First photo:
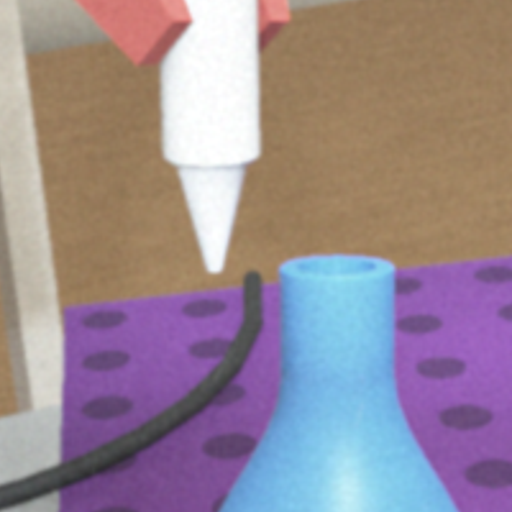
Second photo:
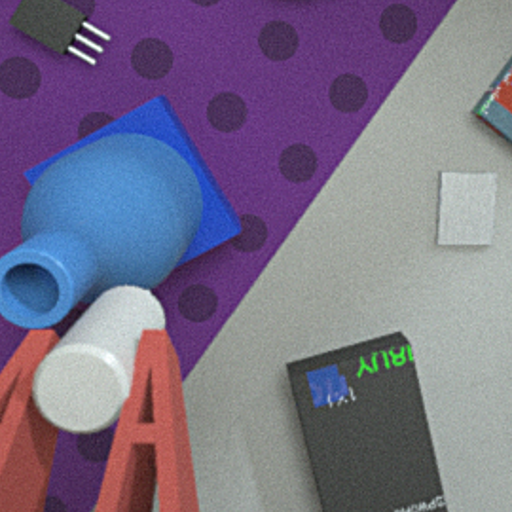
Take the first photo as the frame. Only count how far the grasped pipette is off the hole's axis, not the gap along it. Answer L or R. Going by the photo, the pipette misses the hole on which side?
L

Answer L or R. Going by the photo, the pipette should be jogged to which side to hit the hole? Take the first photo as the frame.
R

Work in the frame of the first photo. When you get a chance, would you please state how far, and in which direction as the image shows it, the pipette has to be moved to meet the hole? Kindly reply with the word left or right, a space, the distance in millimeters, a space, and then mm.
right 20.4 mm

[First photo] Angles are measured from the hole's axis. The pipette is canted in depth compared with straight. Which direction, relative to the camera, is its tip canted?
Away from the camera

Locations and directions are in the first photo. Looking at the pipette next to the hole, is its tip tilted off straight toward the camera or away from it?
Its tip is tilted off away from the camera.

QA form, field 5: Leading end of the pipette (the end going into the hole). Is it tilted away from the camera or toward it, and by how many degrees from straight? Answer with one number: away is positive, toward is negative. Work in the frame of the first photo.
6°

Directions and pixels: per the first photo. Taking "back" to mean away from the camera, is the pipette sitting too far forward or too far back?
too far forward

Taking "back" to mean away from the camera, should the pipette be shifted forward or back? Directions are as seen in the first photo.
back

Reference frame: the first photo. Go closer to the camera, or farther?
Farther.
